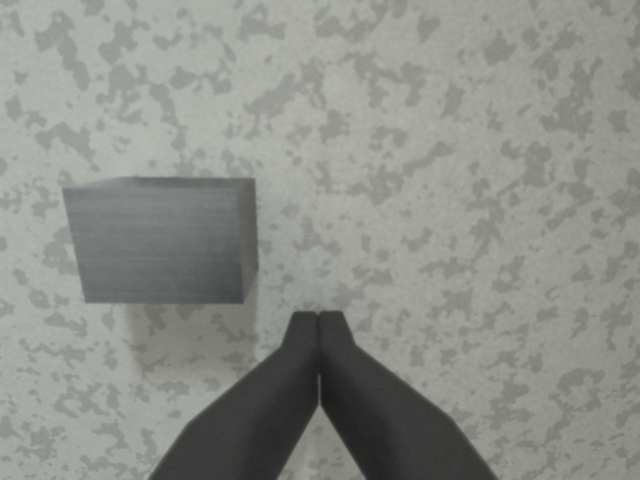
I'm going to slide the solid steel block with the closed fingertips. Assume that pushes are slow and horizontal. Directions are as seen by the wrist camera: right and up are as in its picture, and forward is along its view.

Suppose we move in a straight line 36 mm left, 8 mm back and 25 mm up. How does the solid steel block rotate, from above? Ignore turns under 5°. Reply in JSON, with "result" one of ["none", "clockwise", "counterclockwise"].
{"result": "none"}
